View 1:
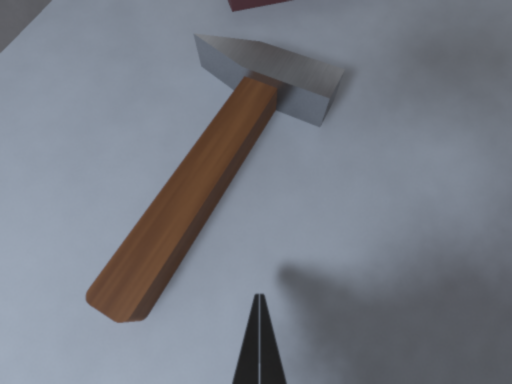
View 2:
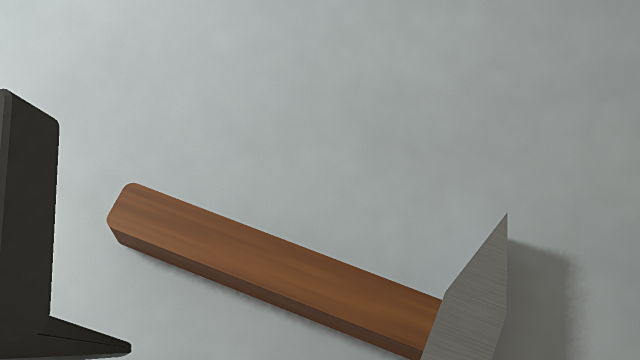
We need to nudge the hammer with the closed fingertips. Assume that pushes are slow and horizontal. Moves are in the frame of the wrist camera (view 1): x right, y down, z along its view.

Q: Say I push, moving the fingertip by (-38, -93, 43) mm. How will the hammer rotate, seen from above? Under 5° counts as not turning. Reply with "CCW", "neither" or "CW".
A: CW

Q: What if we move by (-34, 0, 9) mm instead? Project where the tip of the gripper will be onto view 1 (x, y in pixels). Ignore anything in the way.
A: (192, 290)
